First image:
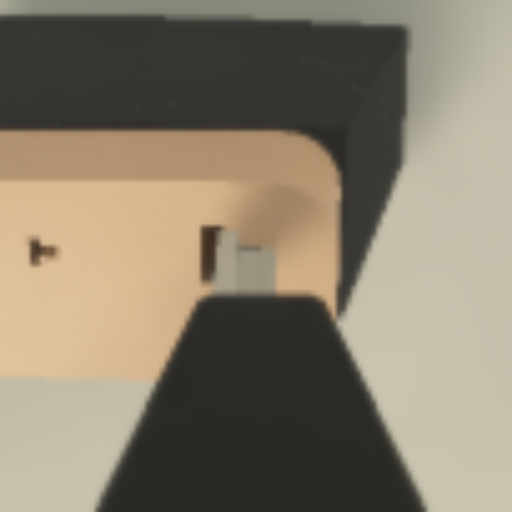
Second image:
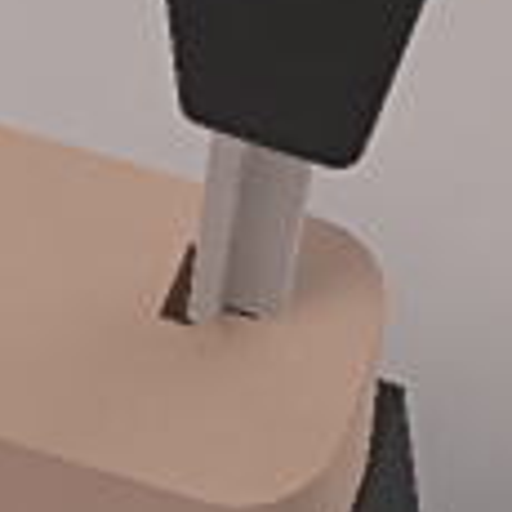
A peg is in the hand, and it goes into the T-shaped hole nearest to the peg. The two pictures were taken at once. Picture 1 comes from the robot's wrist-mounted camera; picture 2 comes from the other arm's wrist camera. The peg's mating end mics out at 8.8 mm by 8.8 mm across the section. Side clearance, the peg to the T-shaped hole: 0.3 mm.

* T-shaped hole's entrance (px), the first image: (230, 255)
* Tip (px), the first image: (247, 257)
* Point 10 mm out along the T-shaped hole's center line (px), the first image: (224, 279)
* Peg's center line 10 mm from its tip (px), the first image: (246, 281)
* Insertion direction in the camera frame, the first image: [0.07, -0.48, 0.88]
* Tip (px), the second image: (242, 297)
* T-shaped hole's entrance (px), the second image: (218, 292)
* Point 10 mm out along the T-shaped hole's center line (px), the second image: (219, 237)
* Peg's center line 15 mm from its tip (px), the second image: (256, 217)
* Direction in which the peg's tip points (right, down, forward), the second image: [-0.12, 0.56, 0.82]
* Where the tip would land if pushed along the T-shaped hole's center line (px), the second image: (242, 299)
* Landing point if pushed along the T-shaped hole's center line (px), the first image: (247, 256)
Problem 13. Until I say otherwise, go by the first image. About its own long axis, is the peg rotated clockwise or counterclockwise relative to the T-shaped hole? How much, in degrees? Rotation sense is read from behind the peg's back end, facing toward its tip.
0 degrees
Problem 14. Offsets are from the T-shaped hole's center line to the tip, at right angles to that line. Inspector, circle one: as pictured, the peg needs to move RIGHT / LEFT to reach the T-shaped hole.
Left
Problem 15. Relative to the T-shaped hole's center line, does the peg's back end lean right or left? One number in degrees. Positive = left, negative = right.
-4
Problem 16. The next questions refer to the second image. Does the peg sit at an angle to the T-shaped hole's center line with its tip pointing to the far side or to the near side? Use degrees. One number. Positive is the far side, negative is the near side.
+2
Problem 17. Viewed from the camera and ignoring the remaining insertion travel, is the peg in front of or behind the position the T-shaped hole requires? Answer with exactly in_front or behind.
in_front
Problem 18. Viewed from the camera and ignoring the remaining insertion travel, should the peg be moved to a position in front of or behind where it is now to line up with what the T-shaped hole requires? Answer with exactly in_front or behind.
behind
